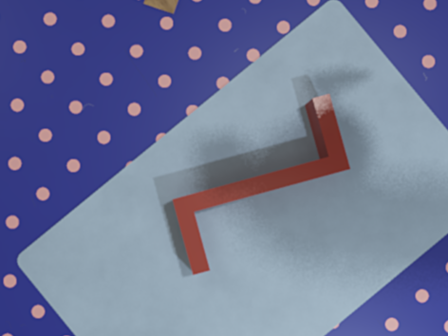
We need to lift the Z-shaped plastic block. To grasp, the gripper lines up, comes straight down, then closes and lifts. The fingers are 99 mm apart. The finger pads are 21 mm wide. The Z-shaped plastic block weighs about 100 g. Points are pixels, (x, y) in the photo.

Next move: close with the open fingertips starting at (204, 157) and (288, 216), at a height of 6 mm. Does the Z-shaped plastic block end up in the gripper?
Yes.
